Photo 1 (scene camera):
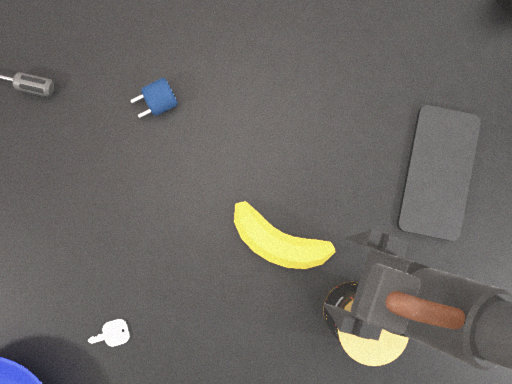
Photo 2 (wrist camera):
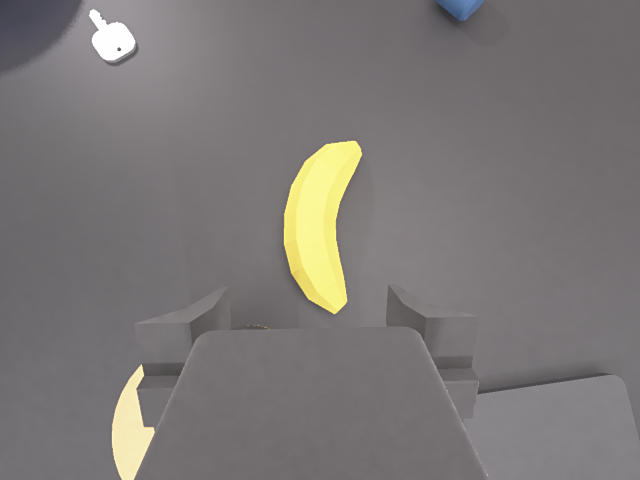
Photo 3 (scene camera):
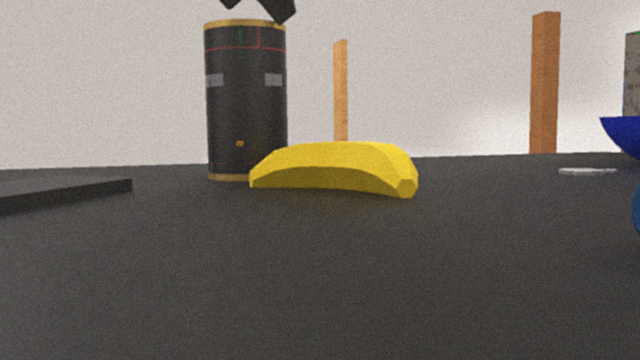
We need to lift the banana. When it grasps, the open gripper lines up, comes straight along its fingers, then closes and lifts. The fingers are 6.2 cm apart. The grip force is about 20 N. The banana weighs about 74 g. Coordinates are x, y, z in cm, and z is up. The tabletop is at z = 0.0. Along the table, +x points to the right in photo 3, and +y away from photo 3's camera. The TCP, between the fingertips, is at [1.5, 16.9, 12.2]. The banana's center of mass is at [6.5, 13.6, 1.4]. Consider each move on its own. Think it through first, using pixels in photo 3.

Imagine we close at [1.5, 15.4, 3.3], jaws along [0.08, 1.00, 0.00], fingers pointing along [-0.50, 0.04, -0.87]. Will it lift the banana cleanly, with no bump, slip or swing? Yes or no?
Open fingertips: [256, 139] and [273, 137]
Their height above the table: 3.3 cm
Way in: clear.
Between the pads: nothing. They close 0.5 cm to the side of it.
Answer: No

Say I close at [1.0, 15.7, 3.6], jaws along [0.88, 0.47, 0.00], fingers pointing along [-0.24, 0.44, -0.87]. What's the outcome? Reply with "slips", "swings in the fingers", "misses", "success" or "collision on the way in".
Open fingertips: [215, 134] and [299, 133]
Their height above the table: 3.6 cm
Way in: clear.
Between the pads: nothing. They close 0.5 cm to the side of it.
Answer: misses
